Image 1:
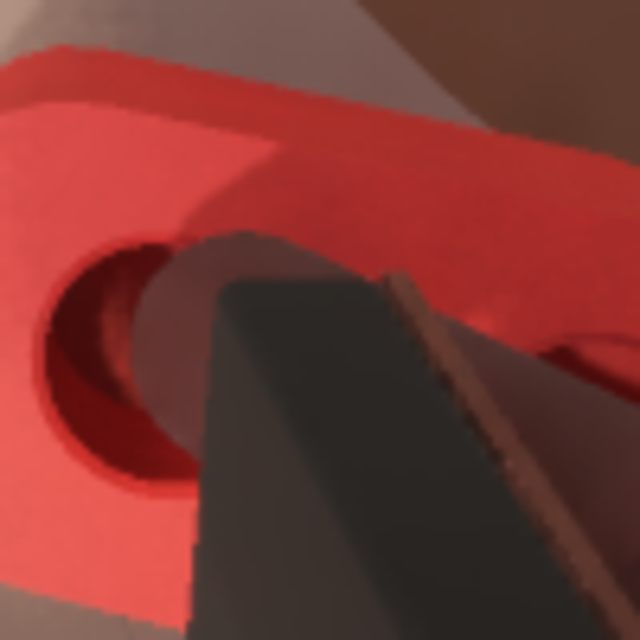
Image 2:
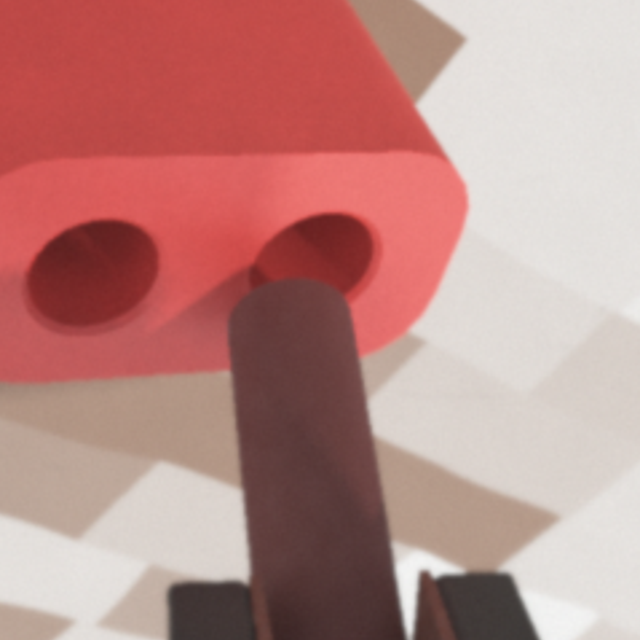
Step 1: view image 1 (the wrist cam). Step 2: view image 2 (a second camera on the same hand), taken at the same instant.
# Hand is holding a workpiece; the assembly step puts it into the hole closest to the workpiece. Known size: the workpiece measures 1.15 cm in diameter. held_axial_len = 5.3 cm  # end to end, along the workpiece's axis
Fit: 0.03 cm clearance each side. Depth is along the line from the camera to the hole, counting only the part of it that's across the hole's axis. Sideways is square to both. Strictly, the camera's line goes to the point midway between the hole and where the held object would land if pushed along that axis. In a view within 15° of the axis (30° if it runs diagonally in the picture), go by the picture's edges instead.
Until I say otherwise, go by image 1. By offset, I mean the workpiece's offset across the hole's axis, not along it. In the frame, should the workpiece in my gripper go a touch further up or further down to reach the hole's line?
down
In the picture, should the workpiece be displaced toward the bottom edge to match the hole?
Yes
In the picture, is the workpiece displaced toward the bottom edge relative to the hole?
No
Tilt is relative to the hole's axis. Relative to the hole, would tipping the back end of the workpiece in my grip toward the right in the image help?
No
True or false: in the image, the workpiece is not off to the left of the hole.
True
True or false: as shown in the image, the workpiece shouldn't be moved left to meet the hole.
False
